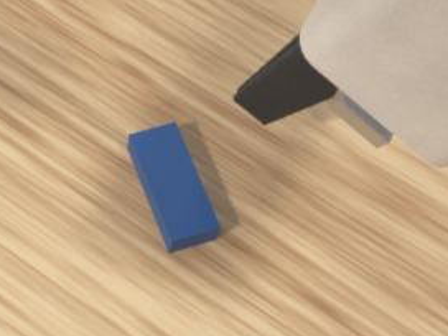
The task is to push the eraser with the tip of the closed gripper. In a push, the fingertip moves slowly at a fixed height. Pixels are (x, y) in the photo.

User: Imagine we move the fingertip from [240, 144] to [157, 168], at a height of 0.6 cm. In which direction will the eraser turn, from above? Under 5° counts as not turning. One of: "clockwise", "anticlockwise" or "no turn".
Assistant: anticlockwise
